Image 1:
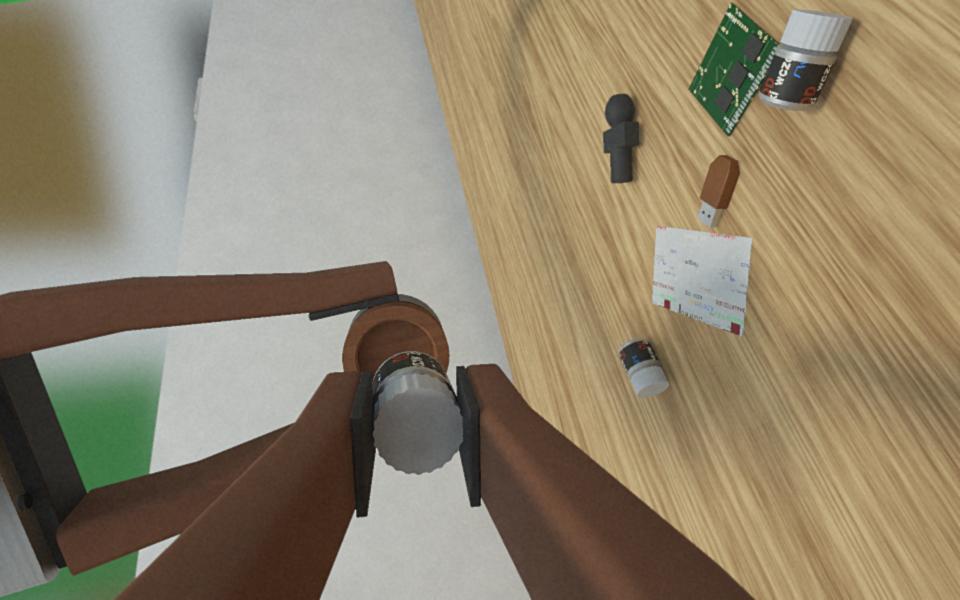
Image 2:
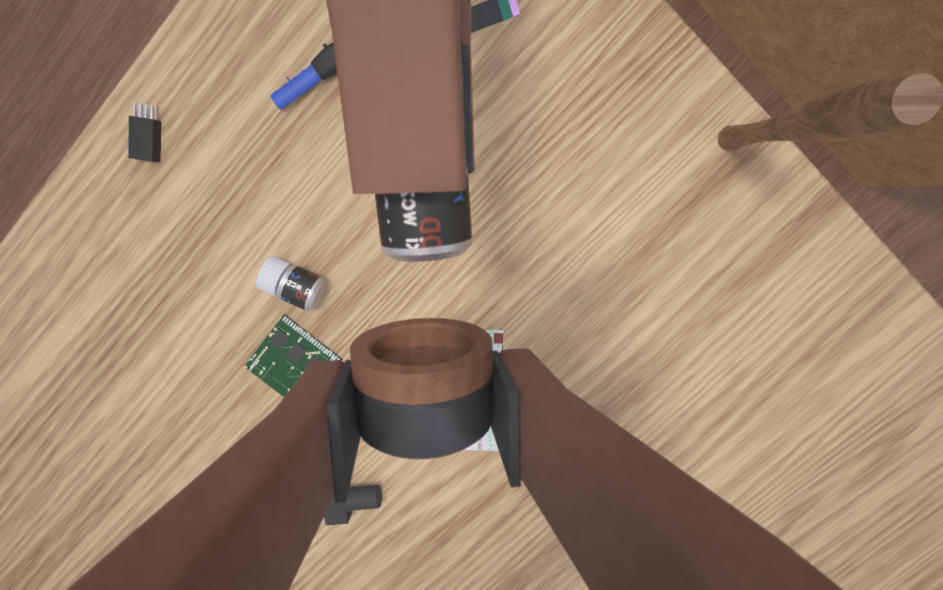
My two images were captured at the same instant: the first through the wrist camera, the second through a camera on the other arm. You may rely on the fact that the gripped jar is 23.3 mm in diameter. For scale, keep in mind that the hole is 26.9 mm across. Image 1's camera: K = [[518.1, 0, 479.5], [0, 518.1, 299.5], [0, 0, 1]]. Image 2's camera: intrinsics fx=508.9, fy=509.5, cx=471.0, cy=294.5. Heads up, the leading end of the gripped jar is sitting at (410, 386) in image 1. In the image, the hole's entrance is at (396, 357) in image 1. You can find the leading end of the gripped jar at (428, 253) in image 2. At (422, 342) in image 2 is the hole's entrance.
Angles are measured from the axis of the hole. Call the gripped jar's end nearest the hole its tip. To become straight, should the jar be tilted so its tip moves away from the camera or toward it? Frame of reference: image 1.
It should be tilted so its tip moves toward the camera.
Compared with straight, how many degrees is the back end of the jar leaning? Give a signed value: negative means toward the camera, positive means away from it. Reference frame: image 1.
-3°
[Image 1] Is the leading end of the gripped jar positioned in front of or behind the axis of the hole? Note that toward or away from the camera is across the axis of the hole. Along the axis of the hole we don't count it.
behind
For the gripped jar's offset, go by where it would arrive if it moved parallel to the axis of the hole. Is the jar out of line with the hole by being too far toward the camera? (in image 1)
No
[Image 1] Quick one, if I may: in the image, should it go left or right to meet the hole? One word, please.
left
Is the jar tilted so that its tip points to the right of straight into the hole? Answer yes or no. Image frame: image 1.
no
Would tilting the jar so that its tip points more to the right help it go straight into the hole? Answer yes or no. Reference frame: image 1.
yes
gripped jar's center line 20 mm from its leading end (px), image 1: (414, 408)
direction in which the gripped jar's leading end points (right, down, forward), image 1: [-0.19, -0.14, 0.97]
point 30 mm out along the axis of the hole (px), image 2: (416, 229)
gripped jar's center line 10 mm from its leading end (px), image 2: (424, 214)
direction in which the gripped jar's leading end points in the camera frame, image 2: [0.07, 0.96, 0.27]
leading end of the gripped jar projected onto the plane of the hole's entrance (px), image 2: (431, 336)
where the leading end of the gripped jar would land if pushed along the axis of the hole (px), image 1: (408, 362)
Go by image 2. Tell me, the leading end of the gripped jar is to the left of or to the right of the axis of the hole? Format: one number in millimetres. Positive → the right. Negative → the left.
2.6
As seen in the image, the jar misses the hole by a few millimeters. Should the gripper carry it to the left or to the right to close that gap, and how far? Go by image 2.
To the left, 2.6 mm
